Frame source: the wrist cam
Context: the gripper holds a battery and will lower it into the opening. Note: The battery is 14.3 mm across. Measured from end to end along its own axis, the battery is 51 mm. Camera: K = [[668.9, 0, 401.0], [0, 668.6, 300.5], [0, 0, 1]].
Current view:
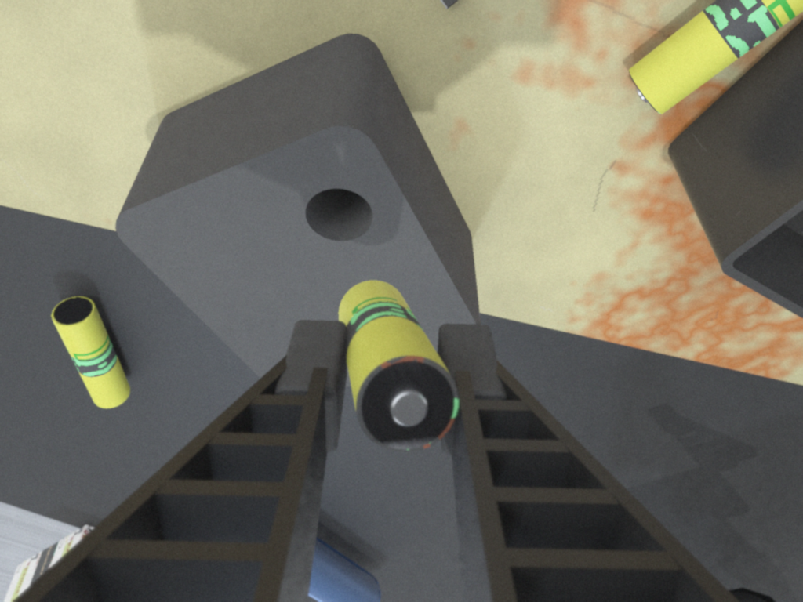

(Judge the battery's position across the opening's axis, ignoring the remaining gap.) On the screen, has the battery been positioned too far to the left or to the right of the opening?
It has been positioned too far to the right.
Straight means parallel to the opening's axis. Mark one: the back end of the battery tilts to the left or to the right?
right
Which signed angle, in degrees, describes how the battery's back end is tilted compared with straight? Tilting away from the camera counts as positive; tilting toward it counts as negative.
-34°
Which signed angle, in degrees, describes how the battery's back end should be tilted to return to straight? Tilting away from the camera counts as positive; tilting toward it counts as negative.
+34°
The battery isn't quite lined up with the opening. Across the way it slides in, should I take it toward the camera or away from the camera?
toward
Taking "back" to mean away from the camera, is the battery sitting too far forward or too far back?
too far back
